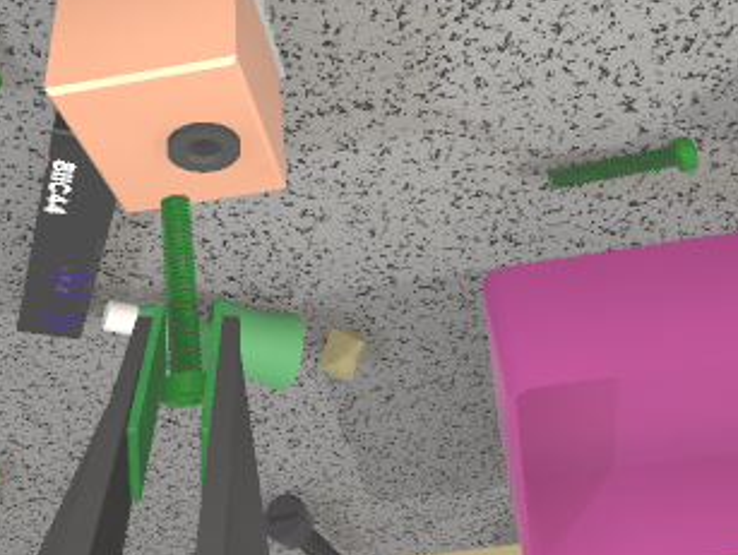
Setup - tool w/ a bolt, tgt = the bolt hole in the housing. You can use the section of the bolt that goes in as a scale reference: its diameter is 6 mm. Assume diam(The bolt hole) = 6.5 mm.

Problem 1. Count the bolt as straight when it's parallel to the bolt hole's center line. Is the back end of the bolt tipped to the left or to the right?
right
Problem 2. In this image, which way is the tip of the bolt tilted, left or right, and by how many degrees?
Left, 4.6 degrees
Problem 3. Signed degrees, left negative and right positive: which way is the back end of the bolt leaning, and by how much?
+4.6°
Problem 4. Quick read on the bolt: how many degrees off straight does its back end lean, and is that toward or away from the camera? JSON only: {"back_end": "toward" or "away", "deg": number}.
{"back_end": "away", "deg": 7.0}
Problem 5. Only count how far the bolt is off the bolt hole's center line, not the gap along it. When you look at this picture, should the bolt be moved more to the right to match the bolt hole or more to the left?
right
